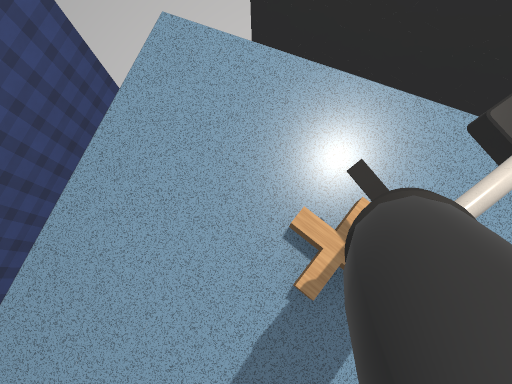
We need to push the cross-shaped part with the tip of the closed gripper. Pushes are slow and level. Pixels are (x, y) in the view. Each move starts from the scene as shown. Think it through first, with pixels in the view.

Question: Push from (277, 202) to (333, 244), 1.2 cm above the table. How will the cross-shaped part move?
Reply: Center of mass: (336, 247)
Looking along the push, its line passes 0.2 cm left of the center of mass.
That leaves almost no lever to turn it.
Answer: It slides along with almost no turn.

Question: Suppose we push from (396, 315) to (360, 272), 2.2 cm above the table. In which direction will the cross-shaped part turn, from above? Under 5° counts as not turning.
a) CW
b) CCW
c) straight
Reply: Center of mass: (336, 247)
Looking along the push, its line passes 0.1 cm right of the center of mass.
That leaves almost no lever to turn it.
Answer: c

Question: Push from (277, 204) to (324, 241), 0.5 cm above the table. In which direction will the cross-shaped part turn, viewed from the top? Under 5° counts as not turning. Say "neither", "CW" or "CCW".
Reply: Center of mass: (336, 247)
The line of the push goes through the center of mass.
That leaves almost no lever to turn it.
Answer: neither
